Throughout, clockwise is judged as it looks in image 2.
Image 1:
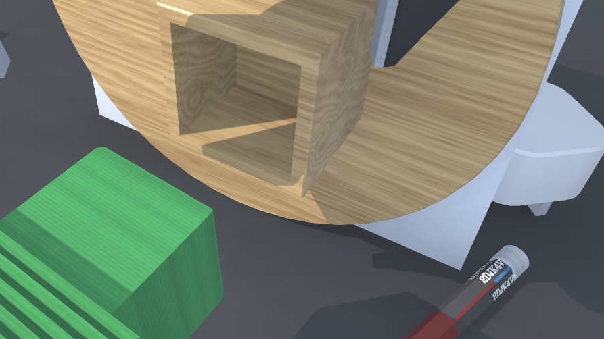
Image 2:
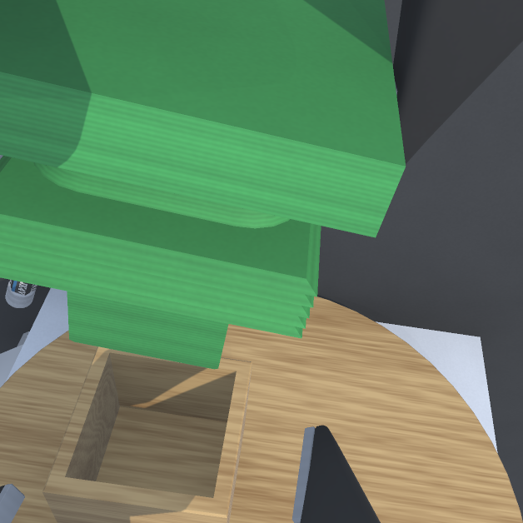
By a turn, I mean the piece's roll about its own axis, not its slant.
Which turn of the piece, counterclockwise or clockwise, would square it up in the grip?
Counterclockwise
